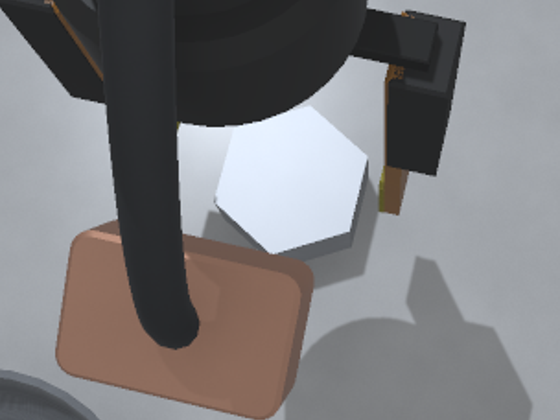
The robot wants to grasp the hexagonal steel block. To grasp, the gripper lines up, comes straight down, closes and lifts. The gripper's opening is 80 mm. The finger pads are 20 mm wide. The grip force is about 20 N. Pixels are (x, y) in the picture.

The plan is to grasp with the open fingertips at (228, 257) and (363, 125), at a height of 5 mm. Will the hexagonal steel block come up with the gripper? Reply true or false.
true
